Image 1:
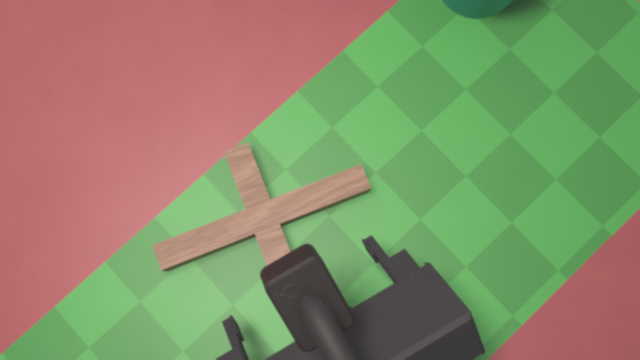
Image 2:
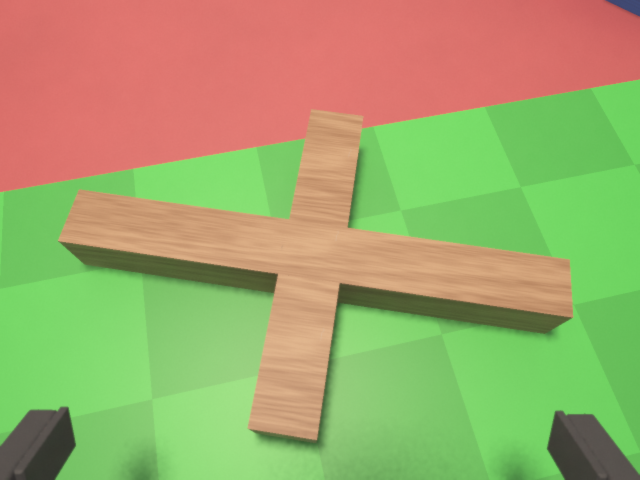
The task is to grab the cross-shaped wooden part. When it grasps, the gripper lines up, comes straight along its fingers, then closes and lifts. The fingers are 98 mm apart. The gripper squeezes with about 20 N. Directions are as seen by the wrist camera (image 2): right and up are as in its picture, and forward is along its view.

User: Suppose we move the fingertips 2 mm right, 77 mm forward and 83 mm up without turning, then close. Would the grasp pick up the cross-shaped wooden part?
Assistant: Yes.
